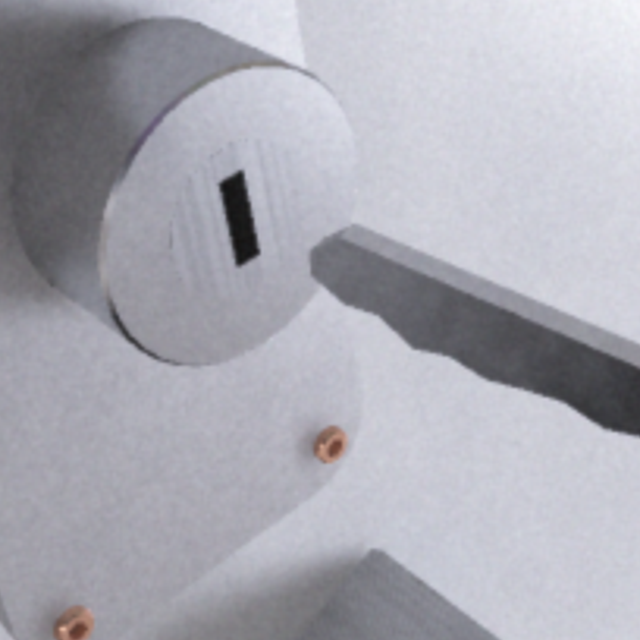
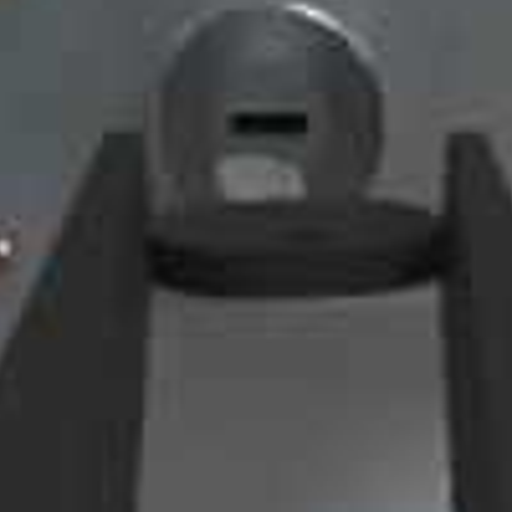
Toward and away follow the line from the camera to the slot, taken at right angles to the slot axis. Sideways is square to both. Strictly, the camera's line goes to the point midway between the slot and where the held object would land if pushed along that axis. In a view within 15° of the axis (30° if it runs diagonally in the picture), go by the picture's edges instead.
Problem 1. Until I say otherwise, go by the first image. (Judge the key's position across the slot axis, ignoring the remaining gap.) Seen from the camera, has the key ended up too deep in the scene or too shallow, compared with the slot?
Too shallow

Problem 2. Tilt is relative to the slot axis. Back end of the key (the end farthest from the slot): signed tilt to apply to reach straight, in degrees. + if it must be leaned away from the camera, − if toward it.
-13°
